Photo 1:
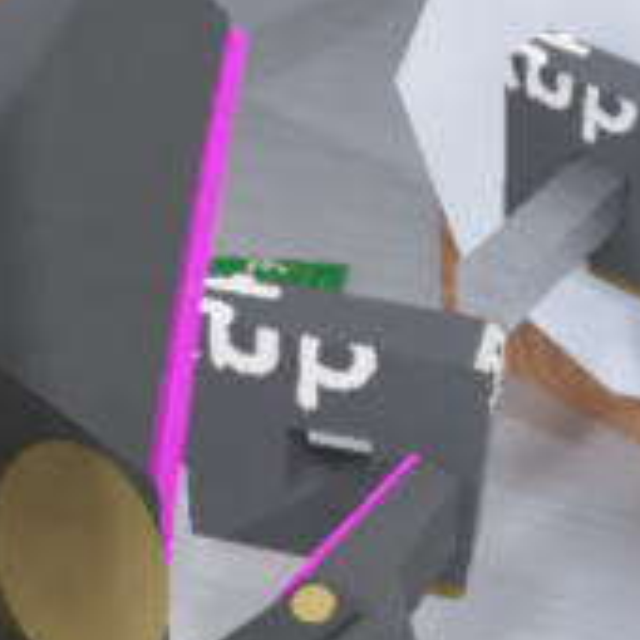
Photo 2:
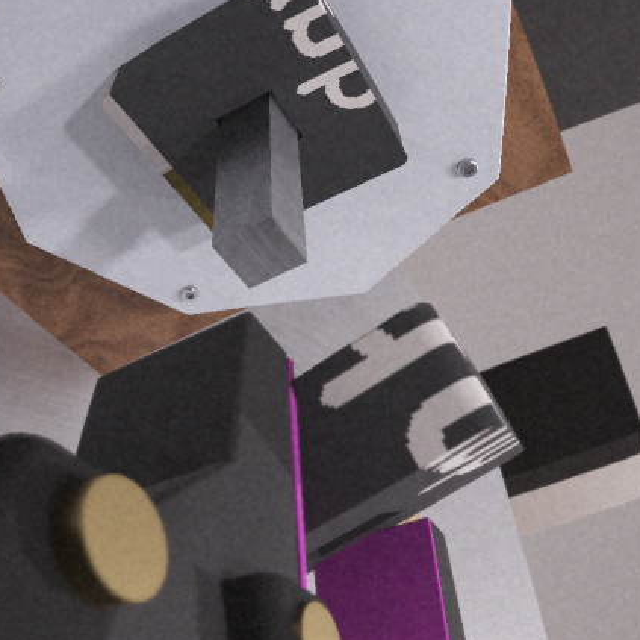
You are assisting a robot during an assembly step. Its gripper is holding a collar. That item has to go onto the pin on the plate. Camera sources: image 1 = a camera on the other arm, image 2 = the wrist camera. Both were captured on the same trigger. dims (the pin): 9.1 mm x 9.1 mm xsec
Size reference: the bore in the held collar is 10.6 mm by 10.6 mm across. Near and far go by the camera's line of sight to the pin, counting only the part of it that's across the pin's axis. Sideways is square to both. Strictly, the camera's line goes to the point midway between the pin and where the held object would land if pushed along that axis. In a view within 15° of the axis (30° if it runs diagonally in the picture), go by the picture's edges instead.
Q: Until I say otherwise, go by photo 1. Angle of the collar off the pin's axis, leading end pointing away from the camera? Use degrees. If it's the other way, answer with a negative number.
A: 25
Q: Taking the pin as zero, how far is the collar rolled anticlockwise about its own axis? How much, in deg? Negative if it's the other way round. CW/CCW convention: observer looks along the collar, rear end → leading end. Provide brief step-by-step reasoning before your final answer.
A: Across its leading end, its midline runs from [210, 390] to [491, 443]
Matched to the pin, that would run from [210, 393] to [492, 440]
So it's rolled about 1° clockwise
=> -1
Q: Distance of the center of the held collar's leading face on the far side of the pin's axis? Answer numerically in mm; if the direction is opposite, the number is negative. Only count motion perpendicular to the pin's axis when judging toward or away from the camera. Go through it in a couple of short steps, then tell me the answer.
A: Photo 1: leading end at [348, 416], pin at [480, 300]
Photo 2: leading end at [300, 445], pin at [260, 254]
Let g be the gap along the axis, d the offset away from photo 1's camera, and s the offset downward in photo 1
s ≈ -1.0 mm
In photo 1 it looks 22.9 mm out along the axis: 0.82 g + 0.57 d = 22.9
In photo 2 it looks 3.7 mm across the axis (right is positive): -1.0 d - 0.01 s = 3.7
Solving: g = 30.5 mm, d = -3.7 mm
=> -3.7
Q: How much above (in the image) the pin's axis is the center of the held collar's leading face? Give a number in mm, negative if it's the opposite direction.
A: 1.0
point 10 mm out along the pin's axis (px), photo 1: [438, 340]
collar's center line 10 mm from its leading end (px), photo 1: [328, 465]
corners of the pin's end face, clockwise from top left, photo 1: [455, 265], [506, 291], [505, 336], [456, 310]
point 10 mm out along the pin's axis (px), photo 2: [260, 308]
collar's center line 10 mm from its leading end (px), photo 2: [345, 532]
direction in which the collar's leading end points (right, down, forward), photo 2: [-0.46, -0.85, 0.25]
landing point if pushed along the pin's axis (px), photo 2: [288, 248]
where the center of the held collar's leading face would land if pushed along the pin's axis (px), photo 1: [486, 285]
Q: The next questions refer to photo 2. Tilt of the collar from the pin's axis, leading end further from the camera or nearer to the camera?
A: nearer
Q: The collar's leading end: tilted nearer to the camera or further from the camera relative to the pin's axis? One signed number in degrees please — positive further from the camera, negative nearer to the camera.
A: -18
